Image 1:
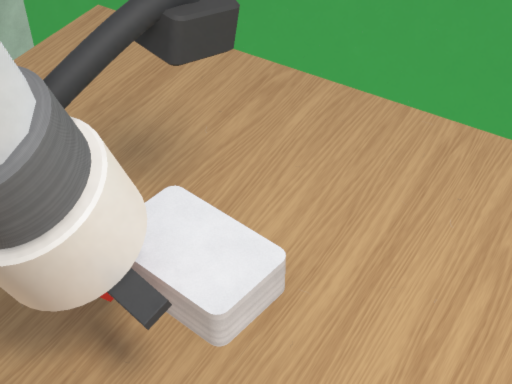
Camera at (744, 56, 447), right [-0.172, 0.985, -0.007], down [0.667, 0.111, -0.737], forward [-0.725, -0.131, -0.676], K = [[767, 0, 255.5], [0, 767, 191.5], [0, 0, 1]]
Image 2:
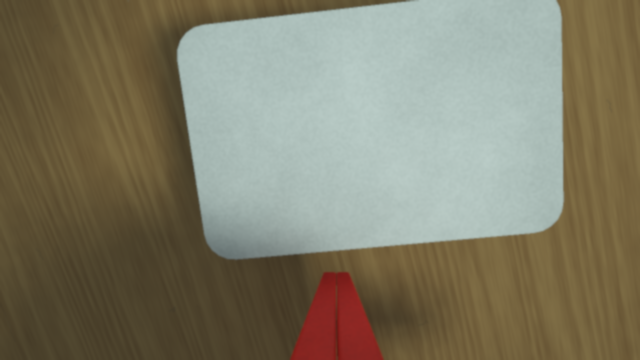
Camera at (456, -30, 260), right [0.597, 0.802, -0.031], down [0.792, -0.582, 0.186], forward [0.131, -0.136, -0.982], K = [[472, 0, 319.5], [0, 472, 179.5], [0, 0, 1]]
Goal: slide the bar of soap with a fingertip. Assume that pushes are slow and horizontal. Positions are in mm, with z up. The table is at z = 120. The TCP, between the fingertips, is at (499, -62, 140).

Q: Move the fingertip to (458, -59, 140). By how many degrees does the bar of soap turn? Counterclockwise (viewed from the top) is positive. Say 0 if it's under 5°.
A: -30
